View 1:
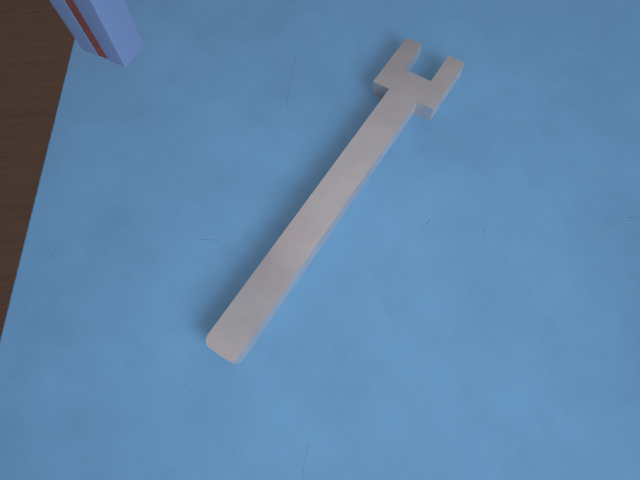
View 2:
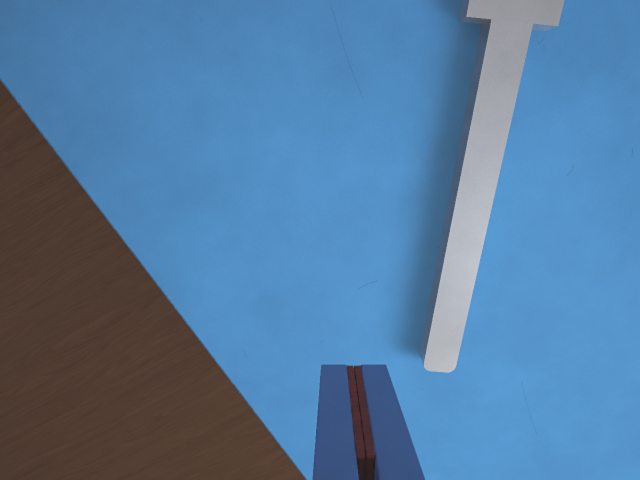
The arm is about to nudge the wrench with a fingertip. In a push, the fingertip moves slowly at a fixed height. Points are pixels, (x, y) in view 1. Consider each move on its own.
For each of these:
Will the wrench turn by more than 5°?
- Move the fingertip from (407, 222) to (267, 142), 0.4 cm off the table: Yes.
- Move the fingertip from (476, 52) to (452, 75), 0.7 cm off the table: No.
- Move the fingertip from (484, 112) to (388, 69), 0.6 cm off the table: Yes.
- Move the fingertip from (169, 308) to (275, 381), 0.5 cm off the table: Yes.
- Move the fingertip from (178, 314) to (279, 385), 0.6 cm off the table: Yes.
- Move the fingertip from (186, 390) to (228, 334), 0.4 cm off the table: No.
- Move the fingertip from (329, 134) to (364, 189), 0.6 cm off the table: No.
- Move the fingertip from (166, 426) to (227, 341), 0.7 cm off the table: No.
